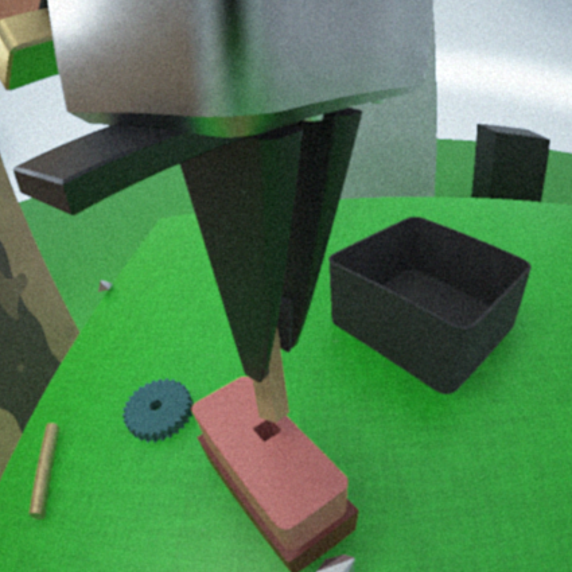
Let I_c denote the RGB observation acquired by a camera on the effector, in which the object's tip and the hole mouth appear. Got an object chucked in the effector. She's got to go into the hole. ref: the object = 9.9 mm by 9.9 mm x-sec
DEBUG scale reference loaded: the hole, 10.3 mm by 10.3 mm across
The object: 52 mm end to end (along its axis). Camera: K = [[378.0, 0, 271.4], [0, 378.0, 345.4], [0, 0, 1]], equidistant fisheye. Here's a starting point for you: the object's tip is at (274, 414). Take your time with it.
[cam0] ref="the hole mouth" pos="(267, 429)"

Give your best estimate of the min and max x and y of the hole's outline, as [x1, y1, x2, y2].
[252, 417, 282, 441]

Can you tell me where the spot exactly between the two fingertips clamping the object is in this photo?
(271, 359)

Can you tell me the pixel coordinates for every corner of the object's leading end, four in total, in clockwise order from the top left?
(259, 417), (272, 407), (289, 412), (275, 422)

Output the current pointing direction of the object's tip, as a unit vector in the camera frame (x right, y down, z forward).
[0.14, 0.92, 0.36]

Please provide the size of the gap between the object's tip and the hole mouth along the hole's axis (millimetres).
10

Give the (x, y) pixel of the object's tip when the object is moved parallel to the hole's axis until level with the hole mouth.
(277, 427)

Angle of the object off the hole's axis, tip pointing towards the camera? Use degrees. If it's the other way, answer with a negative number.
21

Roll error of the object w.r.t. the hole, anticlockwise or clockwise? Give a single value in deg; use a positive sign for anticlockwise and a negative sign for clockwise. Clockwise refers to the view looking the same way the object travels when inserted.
19

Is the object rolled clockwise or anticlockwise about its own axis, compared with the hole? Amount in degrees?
19° anticlockwise
